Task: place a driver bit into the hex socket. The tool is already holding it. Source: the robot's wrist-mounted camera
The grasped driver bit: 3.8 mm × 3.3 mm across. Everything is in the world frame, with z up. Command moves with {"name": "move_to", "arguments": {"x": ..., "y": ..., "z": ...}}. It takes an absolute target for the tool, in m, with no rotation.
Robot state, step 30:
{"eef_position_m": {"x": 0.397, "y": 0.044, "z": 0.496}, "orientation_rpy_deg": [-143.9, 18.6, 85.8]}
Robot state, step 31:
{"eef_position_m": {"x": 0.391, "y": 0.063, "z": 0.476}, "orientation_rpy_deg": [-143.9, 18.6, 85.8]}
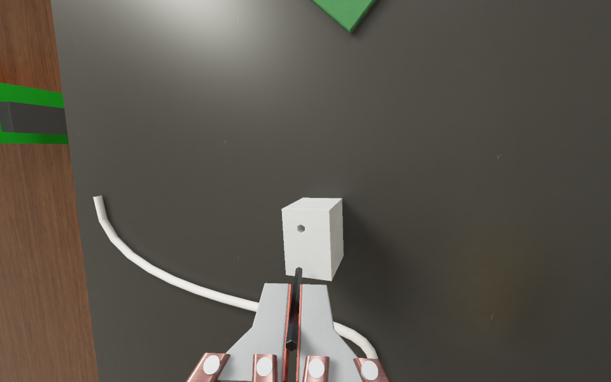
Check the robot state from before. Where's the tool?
{"x": 0.391, "y": 0.063, "z": 0.476}
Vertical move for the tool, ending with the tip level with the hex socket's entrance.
{"name": "move_to", "arguments": {"x": 0.391, "y": 0.063, "z": 0.471}}
